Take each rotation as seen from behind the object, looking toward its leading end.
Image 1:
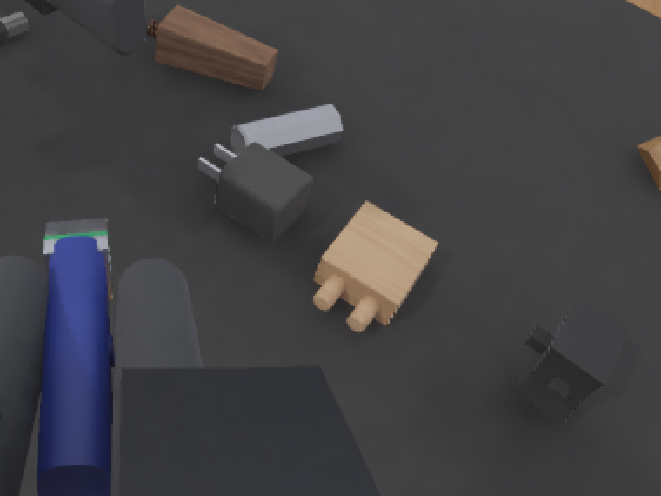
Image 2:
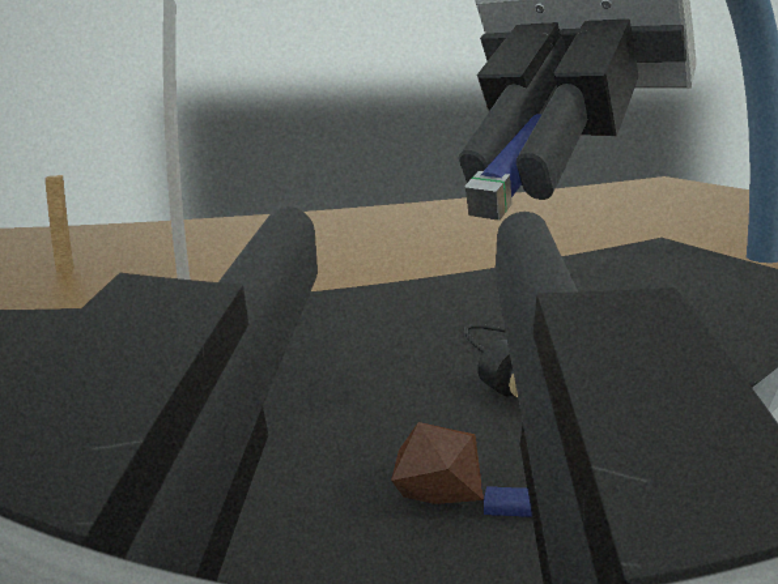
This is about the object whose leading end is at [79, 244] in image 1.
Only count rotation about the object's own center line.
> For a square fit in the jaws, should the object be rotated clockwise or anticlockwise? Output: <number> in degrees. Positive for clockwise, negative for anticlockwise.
5
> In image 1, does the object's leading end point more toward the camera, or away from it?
Away
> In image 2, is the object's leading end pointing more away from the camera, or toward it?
Toward
